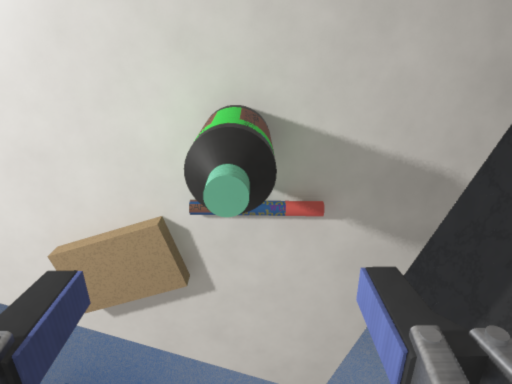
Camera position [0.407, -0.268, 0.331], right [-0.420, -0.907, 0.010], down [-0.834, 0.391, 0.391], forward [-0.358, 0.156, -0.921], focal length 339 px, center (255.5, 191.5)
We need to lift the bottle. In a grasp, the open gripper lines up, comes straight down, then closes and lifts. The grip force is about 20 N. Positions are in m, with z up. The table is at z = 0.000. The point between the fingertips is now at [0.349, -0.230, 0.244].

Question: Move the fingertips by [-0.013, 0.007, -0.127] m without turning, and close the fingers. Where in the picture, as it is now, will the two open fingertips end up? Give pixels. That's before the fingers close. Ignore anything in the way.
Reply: [174, 182] and [299, 180]

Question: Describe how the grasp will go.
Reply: It's held firmly, and lifts cleanly.

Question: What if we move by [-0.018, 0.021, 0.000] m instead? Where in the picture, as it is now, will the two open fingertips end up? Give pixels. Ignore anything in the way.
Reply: [69, 347] and [317, 344]

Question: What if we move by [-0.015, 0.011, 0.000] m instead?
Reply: [87, 330] and [341, 327]

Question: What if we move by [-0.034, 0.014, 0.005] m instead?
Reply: [105, 383] and [353, 380]

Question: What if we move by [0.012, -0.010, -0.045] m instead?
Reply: [137, 188] and [340, 186]

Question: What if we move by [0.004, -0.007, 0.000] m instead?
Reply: [97, 270] and [374, 267]
